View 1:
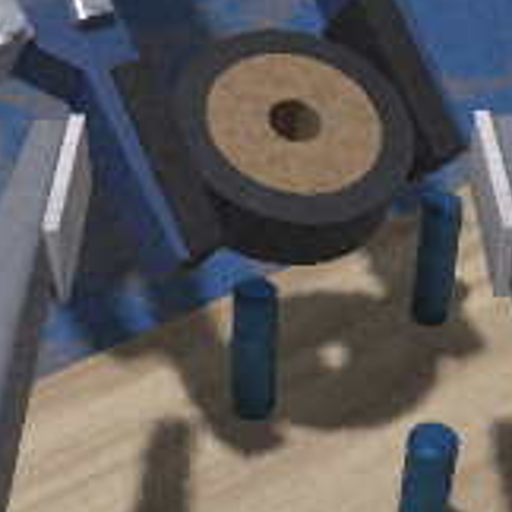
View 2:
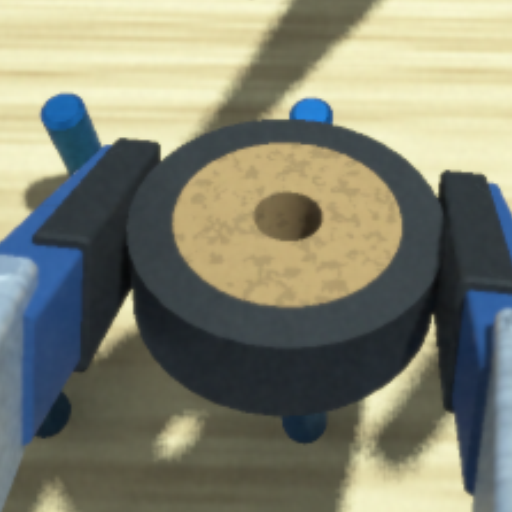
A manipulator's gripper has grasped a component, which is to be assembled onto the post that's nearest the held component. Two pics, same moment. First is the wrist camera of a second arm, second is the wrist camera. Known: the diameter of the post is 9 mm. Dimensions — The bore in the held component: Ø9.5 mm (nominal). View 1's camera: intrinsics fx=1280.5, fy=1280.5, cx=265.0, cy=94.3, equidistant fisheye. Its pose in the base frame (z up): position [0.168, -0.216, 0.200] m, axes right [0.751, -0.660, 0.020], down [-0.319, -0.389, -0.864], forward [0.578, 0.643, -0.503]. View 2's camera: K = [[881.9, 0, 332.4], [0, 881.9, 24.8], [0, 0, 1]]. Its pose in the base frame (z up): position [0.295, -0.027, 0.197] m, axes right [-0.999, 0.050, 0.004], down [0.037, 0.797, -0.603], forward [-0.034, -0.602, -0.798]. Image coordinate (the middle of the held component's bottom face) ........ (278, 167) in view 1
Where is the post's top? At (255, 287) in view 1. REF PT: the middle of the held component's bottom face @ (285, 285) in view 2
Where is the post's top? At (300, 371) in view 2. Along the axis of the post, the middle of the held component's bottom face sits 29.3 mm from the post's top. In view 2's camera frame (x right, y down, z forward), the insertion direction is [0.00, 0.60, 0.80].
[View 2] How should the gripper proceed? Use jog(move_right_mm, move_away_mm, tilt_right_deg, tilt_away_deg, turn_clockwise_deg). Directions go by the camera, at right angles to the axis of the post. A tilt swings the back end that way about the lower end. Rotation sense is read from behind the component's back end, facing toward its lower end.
jog(1.2, -4.0, -6, -21, 0)
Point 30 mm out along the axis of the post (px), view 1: (258, 158)
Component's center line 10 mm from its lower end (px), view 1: (290, 133)
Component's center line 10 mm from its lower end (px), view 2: (287, 235)
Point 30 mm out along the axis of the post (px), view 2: (295, 310)
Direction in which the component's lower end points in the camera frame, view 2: [-0.06, 0.85, 0.52]
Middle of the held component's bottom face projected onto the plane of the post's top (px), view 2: (291, 348)
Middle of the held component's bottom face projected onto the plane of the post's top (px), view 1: (274, 293)
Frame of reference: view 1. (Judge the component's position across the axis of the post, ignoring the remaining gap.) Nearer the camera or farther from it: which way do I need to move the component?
Farther from it.
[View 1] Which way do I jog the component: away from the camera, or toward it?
away
